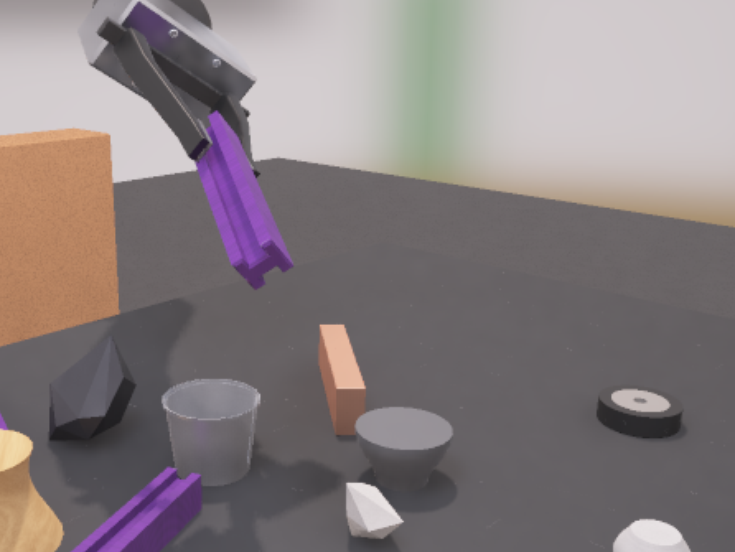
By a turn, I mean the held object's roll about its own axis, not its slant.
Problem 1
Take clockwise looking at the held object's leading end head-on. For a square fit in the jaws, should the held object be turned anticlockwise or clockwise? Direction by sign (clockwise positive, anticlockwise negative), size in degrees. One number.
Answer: -17
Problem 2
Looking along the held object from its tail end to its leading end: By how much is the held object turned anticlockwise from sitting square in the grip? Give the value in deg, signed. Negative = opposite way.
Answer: +17
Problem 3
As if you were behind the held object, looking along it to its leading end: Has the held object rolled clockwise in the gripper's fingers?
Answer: no
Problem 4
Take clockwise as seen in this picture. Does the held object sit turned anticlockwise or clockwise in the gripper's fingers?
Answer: clockwise
